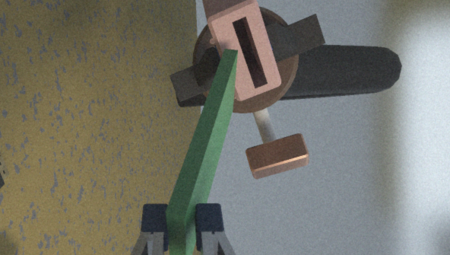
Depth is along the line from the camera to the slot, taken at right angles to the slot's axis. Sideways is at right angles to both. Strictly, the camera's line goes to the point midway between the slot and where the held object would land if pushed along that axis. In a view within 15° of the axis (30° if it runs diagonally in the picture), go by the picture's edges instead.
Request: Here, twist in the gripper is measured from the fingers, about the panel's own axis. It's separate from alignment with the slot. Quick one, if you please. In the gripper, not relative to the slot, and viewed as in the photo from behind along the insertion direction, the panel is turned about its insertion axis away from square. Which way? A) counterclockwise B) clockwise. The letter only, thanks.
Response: A

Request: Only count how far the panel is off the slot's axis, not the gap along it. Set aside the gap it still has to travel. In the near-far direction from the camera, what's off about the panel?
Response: It's too far from the camera.

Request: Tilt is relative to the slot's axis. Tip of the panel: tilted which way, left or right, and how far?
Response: 19° to the right

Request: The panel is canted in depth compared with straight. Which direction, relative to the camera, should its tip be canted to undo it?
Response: Away from the camera

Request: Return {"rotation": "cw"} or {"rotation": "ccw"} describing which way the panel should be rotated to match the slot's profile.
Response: {"rotation": "ccw"}

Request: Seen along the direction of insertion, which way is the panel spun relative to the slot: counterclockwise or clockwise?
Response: It's spun clockwise.

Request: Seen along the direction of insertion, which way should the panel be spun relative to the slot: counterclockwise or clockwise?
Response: It should be spun counterclockwise.

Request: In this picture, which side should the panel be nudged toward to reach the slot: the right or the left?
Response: It should be nudged toward the right.
